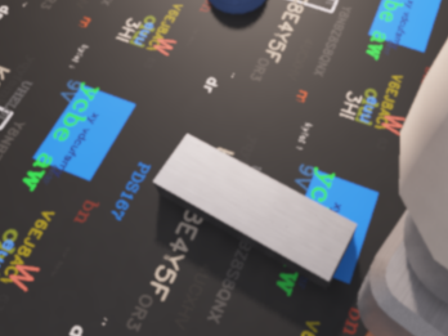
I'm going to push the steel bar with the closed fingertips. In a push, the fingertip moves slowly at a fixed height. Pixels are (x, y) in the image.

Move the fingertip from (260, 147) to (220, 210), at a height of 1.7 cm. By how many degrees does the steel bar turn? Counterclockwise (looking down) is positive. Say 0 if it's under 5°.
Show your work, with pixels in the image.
In the image, it goes mostly down.
The center of mass is at (254, 208).
The push's line passes left of the center of mass.
Pushing down, left of the center of mass, turns it counterclockwise.
Answer: 35
